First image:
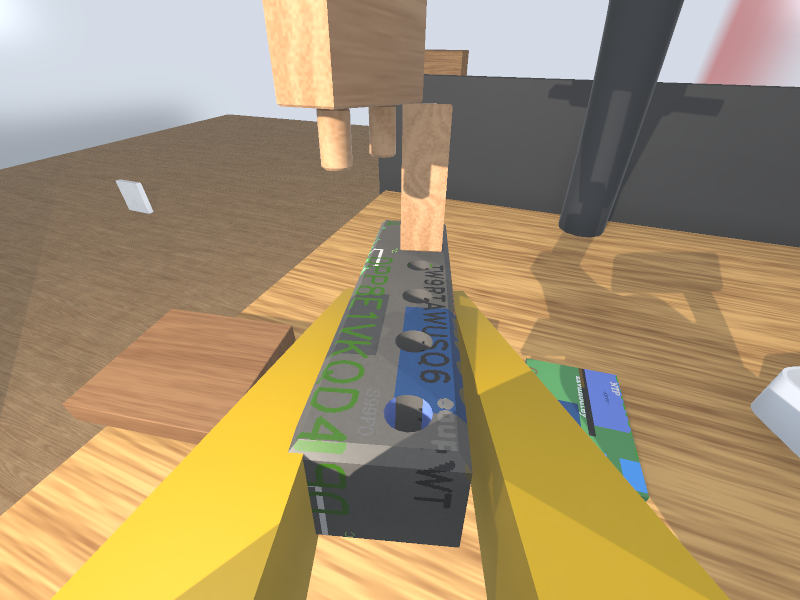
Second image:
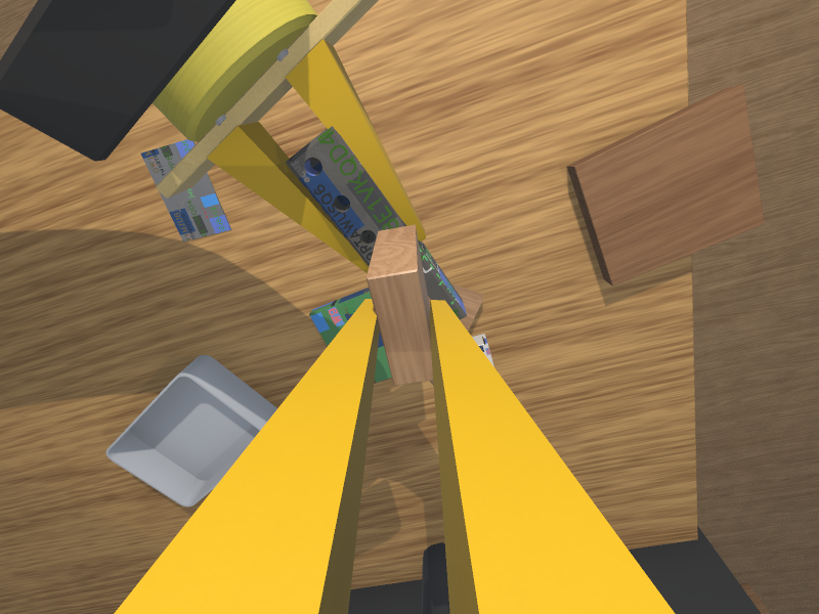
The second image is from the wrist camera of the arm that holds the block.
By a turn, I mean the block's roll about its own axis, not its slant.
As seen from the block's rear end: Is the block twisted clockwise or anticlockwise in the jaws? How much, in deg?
Anticlockwise, 12°
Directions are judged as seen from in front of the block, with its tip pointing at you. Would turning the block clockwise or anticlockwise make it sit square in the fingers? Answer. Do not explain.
Anticlockwise
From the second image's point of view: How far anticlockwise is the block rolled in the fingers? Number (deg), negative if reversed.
+12
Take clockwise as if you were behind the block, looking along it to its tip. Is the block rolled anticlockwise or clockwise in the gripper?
Anticlockwise
